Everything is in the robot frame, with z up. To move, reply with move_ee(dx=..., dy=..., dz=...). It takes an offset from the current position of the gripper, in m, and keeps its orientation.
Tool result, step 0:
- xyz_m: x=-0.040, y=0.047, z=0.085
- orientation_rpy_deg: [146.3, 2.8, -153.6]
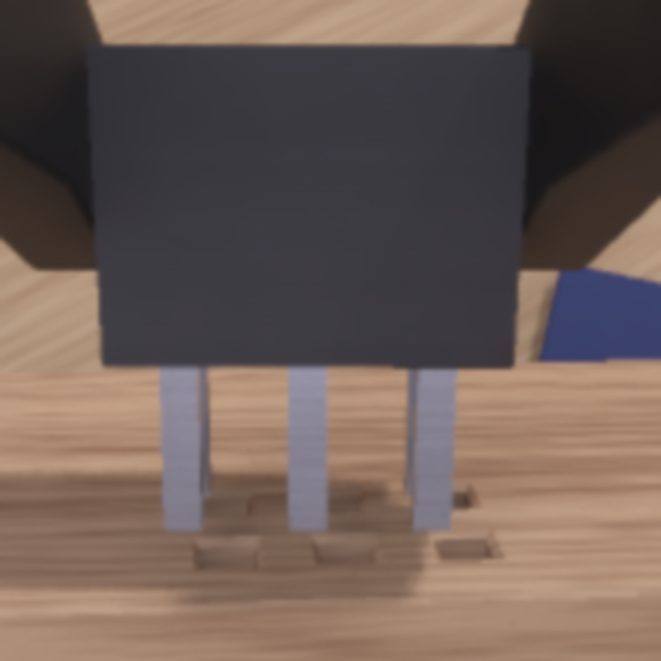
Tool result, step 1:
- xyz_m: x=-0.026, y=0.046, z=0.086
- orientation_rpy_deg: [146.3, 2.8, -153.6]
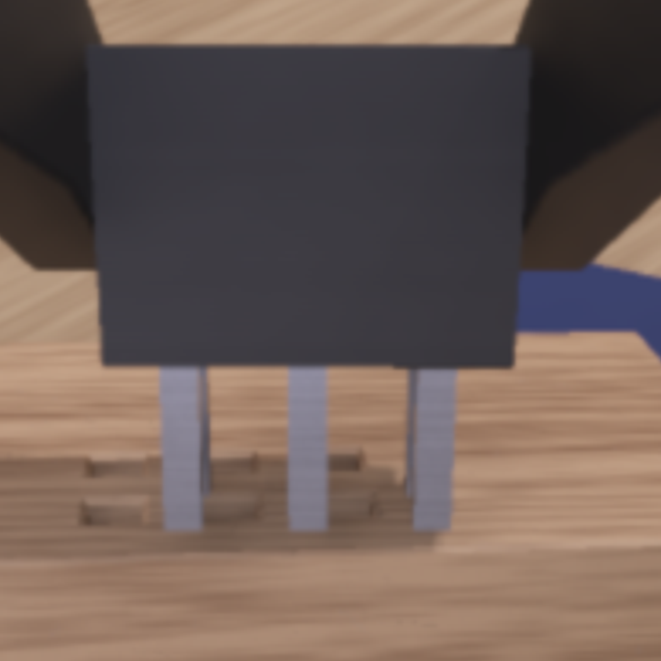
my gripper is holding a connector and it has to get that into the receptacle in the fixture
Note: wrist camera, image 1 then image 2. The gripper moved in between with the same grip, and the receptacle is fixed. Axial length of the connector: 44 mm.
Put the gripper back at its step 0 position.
move_ee(dx=-0.014, dy=0.001, dz=-0.001)
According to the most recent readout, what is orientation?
[146.3, 2.8, -153.6]
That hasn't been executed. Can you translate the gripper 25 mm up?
move_ee(dx=0.000, dy=0.000, dz=0.025)
